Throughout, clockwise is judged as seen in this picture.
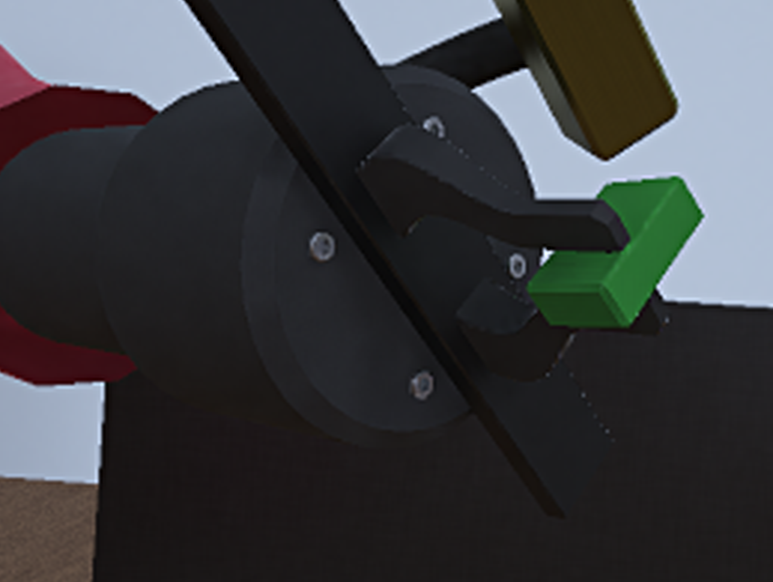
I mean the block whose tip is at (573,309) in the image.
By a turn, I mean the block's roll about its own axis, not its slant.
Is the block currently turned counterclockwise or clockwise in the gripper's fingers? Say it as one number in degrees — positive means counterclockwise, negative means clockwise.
5
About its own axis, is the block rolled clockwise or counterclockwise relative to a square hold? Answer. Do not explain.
Counterclockwise
